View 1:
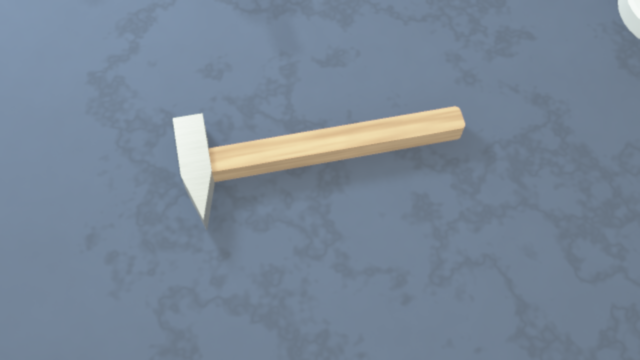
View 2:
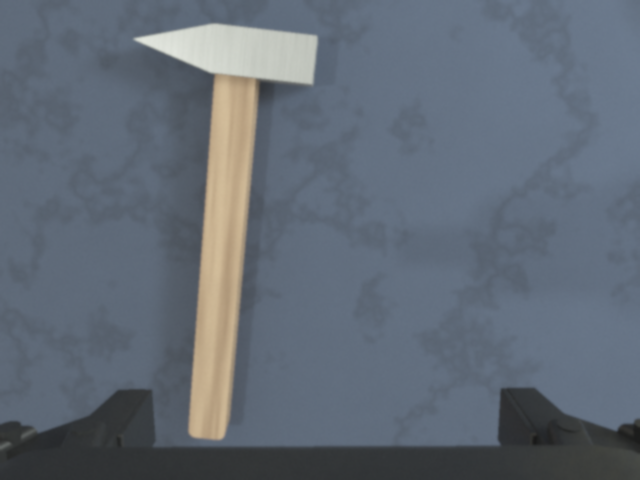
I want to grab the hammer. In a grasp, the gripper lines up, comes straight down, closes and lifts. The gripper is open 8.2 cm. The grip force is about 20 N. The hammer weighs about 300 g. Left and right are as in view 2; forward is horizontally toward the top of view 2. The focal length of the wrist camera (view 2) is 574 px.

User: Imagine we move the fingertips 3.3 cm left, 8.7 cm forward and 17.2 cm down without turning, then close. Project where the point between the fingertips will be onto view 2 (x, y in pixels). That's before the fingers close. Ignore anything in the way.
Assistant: [259, 84]

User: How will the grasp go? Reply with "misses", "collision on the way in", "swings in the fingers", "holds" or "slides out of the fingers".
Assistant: holds

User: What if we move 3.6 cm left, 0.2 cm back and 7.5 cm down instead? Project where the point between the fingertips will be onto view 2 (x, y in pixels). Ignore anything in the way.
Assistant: [226, 317]

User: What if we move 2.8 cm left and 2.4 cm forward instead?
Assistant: [206, 318]

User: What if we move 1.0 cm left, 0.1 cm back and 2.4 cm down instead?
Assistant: [290, 375]

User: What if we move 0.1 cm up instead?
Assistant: [326, 416]

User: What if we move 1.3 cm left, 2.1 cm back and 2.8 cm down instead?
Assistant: [282, 434]

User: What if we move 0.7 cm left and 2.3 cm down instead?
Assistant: [299, 373]
